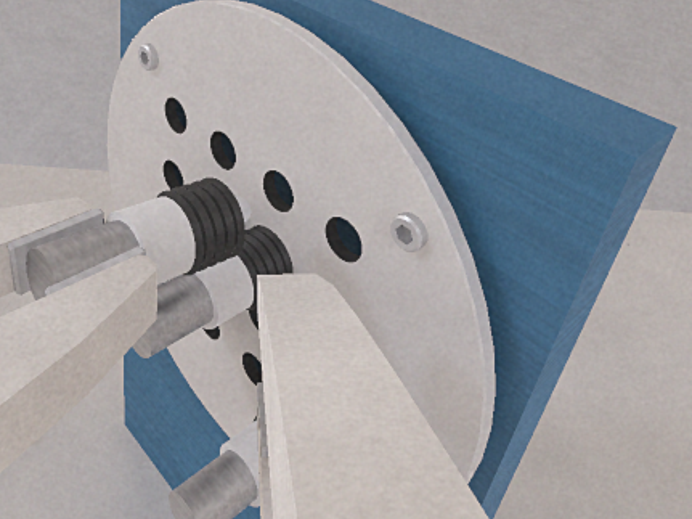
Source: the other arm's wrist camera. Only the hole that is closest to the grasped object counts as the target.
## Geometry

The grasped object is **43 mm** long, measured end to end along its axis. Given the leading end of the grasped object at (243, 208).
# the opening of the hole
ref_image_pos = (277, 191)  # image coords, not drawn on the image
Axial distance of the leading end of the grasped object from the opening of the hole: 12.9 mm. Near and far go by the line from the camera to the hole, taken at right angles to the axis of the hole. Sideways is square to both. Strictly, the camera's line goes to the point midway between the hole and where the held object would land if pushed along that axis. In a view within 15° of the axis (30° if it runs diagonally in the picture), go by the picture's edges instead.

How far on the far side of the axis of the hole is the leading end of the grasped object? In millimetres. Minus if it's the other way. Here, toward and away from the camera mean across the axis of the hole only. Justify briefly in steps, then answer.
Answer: Tip at (243, 208), hole at (277, 191)
Gap along the axis ≈ 12.9 mm
Pushed straight in, it lands at (289, 186)
Its miss has a component of 12.8 px closer to the camera
Scale that way ≈ 2.81 px/mm
Offset = 12.8 / 2.81 = 4.6 mm
So: -4.6

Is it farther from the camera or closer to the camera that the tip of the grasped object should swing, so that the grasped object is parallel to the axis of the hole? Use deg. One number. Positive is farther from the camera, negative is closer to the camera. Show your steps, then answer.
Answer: Tip at (243, 208)
30 mm back along its center line: (112, 256)
If it were straight, that would be at (112, 269)
The difference has a component of 4.6 px closer to the camera
At about 2.2 px/mm, that's 4.6 / 2.2 = 2.1 mm
Its back end leans asin(2.1 / 30) = 4° that way, so its tip points farther from the camera
So: -4

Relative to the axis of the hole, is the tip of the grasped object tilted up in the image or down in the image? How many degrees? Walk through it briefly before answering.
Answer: Tip at (243, 208)
30 mm back along its center line: (112, 256)
If it were straight, that would be at (112, 269)
The difference has a component of 11.4 px up in the image
At about 5.86 px/mm, that's 11.4 / 5.86 = 1.9 mm
Its back end leans asin(1.9 / 30) = 4° that way, so its tip points down in the image
So: 4° down

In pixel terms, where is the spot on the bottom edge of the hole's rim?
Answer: (287, 211)

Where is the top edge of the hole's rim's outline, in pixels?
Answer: (268, 170)

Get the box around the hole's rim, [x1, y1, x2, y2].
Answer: [262, 170, 293, 212]

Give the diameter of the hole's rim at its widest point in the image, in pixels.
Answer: 45

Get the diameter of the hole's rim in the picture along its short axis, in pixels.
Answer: 26

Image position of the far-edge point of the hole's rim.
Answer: (266, 196)

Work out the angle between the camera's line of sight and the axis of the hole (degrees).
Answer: 53
